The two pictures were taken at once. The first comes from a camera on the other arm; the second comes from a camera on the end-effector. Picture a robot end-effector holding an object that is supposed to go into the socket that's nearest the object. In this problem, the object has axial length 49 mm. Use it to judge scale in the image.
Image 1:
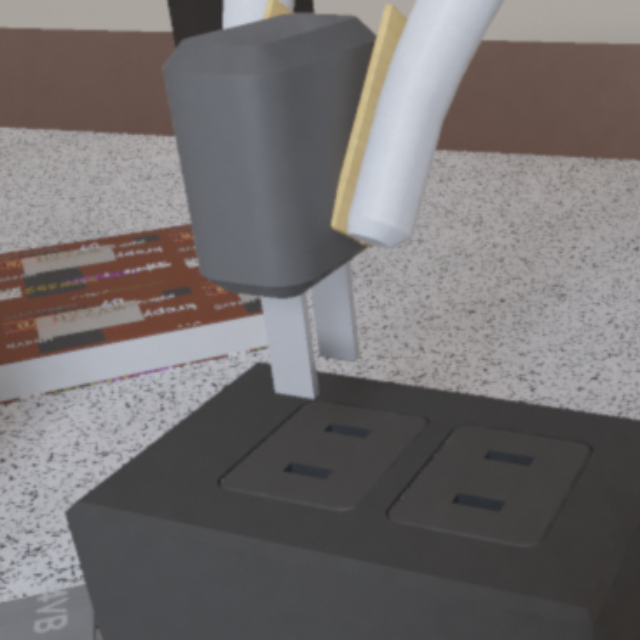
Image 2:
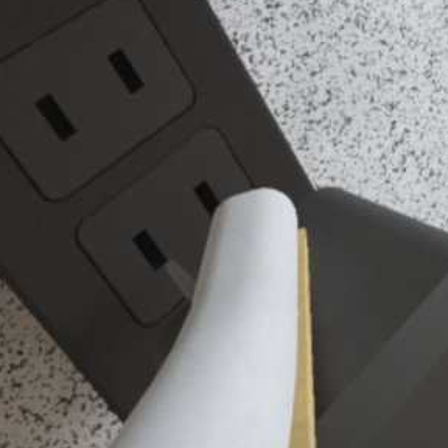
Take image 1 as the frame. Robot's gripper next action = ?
It's lined up and straight, so guide it straight in.

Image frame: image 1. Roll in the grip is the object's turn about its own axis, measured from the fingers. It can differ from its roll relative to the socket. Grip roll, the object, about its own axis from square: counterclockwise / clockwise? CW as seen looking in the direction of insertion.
Counterclockwise
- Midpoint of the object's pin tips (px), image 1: (319, 376)
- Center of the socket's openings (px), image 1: (328, 450)
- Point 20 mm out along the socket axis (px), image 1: (313, 332)
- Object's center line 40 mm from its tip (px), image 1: (284, 98)
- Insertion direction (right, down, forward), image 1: [0.01, 0.86, 0.50]
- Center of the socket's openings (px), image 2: (180, 224)
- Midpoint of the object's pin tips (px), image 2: (211, 247)
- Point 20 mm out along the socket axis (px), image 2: (231, 265)
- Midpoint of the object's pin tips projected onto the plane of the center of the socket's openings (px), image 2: (180, 223)
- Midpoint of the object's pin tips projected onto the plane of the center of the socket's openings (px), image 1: (329, 450)

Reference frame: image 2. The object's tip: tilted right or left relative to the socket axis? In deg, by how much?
Right, 0.2°
